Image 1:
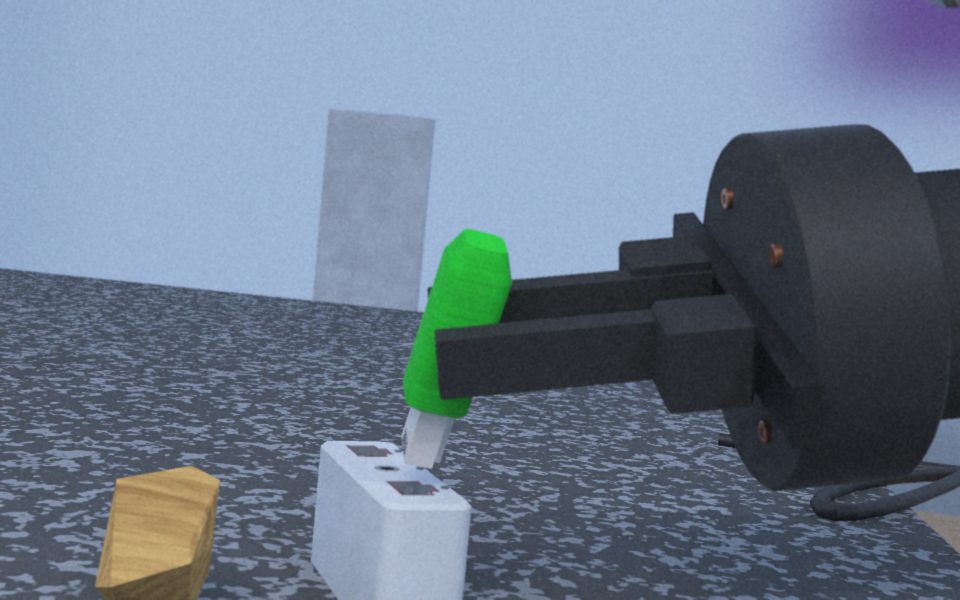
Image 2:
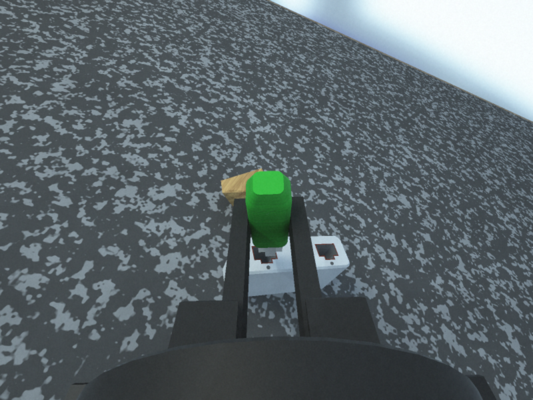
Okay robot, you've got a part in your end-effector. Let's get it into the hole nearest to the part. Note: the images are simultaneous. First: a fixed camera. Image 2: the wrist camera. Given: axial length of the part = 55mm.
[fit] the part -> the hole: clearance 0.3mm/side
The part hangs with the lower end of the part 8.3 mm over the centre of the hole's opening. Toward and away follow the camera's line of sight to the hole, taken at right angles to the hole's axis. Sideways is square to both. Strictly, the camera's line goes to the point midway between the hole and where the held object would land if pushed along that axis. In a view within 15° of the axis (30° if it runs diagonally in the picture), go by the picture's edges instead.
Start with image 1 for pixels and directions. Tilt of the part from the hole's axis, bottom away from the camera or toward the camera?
away
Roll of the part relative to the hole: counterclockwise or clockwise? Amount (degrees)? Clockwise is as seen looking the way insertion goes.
clockwise, 10 degrees
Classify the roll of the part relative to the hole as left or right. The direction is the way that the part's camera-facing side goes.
left
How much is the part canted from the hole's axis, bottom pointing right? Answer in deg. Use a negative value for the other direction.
-11
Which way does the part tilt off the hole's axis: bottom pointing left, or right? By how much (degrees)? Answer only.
left, 11 degrees
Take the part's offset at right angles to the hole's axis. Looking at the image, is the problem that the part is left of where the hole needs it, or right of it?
It's right of it.
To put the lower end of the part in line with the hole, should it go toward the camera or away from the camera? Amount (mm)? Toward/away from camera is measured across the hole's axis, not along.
toward, 0.3 mm
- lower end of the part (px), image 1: (416, 452)
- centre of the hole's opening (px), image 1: (410, 488)
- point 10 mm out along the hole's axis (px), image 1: (413, 445)
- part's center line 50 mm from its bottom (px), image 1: (479, 260)
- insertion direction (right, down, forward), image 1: [-0.09, 0.99, 0.08]
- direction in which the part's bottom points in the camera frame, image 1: [-0.29, 0.88, 0.38]
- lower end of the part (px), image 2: (270, 245)
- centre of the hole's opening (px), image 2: (264, 252)
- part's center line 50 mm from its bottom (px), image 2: (268, 190)
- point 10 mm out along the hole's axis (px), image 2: (270, 242)
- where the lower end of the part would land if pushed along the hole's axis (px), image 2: (265, 253)
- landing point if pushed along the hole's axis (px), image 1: (412, 488)
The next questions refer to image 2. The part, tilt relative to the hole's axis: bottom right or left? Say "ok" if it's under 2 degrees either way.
right
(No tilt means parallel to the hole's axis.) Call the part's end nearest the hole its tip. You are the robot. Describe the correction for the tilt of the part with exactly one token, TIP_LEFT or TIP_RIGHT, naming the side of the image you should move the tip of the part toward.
TIP_LEFT
